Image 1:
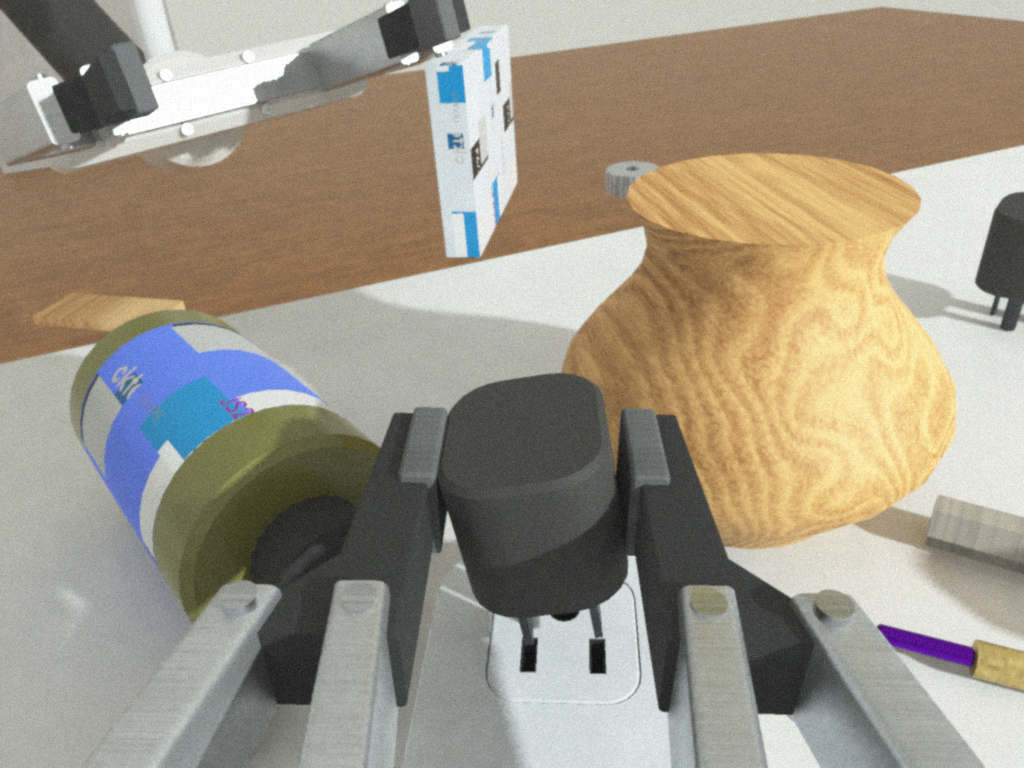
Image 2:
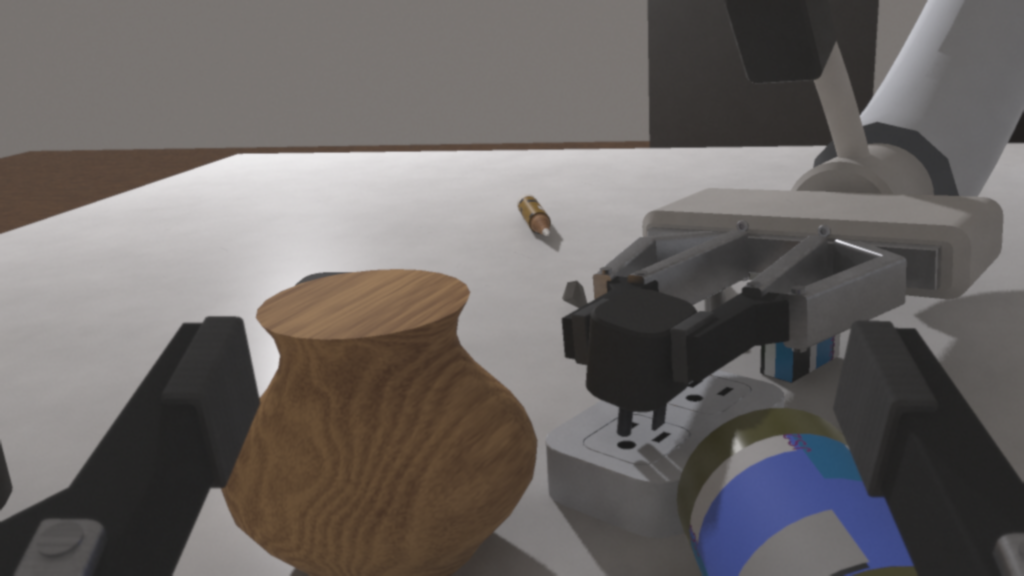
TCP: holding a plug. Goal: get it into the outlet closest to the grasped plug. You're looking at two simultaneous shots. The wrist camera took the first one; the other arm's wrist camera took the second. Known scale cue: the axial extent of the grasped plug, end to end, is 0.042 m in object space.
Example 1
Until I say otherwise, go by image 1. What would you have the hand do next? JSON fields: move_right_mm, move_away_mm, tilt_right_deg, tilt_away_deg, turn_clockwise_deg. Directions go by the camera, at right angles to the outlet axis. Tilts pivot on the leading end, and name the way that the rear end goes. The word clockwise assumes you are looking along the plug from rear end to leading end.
{"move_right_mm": -0.1, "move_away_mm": -1.8, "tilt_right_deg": 7, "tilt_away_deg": -1, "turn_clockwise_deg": 3}
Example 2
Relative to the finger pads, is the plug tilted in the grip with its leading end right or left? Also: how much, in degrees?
10 degrees right
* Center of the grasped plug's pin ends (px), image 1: [563, 607]
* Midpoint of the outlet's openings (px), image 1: [563, 632]
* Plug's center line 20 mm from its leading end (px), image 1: [545, 528]
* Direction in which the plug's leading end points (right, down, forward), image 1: [0.19, 0.84, 0.50]
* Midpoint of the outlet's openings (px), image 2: [636, 438]
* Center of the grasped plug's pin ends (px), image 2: [633, 426]
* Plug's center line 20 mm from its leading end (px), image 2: [638, 373]
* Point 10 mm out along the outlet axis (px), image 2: [636, 410]
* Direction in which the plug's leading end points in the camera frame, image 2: [-0.03, 0.92, 0.40]
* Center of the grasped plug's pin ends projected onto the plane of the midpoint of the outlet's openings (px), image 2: [633, 440]
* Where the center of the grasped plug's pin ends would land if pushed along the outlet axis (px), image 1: [563, 625]
